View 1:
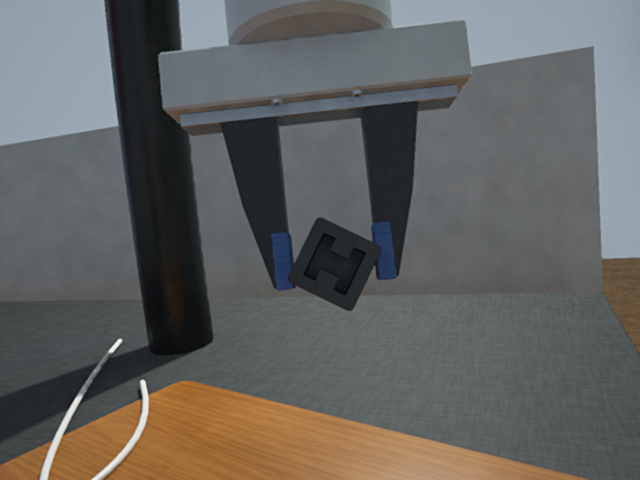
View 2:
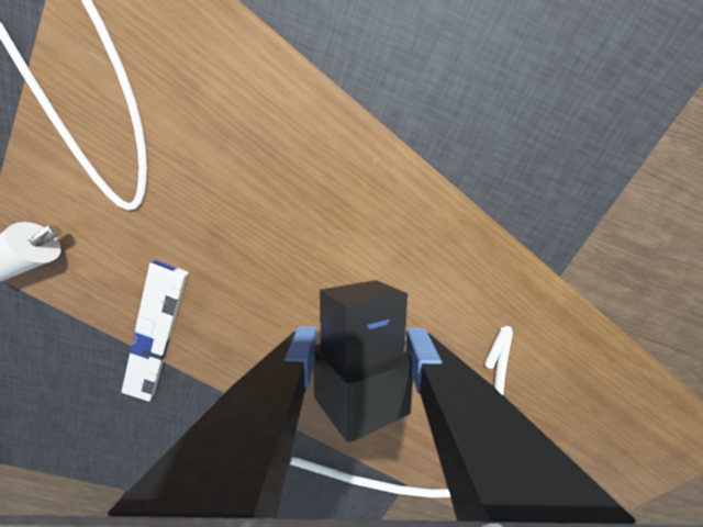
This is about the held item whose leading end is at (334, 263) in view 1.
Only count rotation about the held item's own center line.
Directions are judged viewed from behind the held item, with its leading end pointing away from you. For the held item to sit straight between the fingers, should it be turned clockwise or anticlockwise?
clockwise

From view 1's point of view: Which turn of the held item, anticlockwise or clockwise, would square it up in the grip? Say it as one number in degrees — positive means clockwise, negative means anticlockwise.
-32

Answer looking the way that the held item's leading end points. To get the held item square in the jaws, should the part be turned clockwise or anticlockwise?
clockwise

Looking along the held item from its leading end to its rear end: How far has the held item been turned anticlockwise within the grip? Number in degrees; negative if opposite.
-32
